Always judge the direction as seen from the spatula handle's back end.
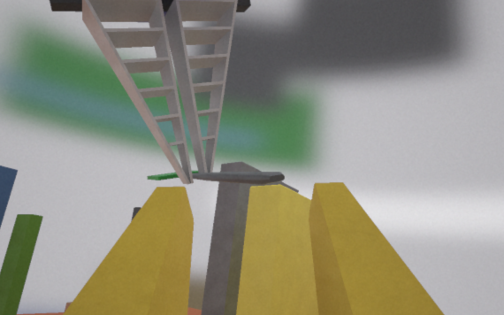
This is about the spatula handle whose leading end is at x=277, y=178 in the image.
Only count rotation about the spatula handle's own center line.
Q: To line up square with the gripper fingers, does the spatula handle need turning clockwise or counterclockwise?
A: clockwise
